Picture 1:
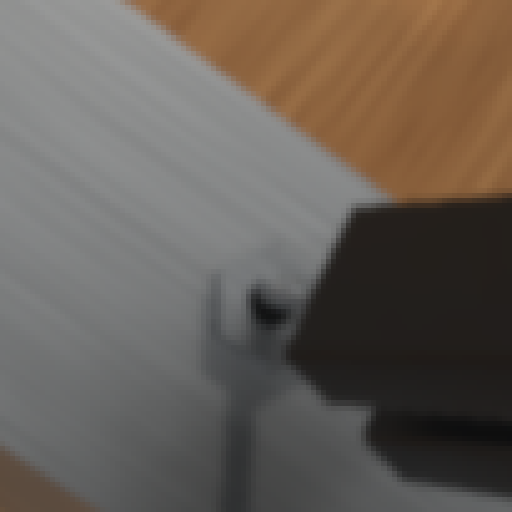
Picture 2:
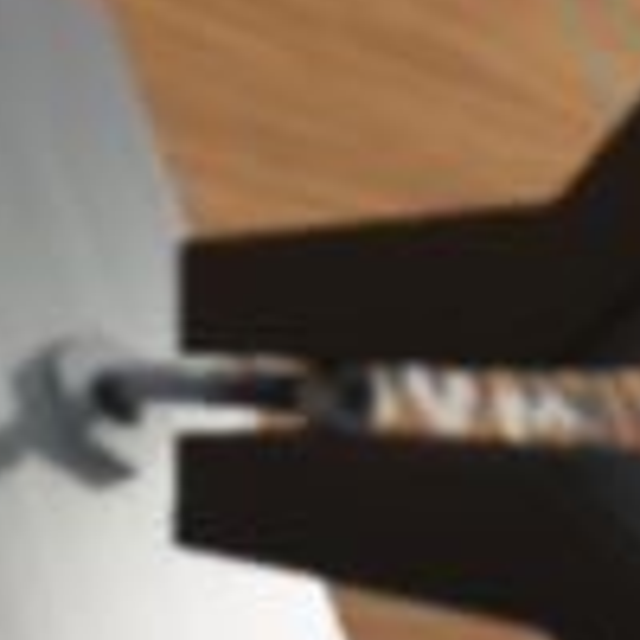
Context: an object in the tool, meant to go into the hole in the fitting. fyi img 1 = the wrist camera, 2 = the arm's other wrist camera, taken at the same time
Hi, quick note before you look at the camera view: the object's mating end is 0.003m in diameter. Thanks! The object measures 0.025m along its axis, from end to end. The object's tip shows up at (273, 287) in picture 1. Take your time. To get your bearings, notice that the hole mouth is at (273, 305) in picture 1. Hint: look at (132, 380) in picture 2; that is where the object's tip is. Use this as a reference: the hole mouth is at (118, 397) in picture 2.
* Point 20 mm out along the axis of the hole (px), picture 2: (318, 258)
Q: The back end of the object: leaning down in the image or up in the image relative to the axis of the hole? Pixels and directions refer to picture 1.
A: Down
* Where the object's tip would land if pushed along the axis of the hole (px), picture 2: (124, 386)
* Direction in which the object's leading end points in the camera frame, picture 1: [-0.67, -0.18, 0.72]
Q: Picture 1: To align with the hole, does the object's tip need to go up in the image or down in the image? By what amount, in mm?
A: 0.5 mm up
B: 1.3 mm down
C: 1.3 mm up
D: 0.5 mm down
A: B
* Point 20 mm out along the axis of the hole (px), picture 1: (366, 233)
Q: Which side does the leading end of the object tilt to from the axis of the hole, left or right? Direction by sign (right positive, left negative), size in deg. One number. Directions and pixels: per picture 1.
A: -20
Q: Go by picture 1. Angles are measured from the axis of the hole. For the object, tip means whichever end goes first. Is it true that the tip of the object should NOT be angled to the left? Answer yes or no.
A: yes
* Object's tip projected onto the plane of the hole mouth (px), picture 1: (269, 290)
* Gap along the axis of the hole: 0.9 mm
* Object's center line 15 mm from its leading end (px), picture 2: (260, 390)
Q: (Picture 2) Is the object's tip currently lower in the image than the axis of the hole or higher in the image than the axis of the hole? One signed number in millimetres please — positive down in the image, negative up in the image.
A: -0.4
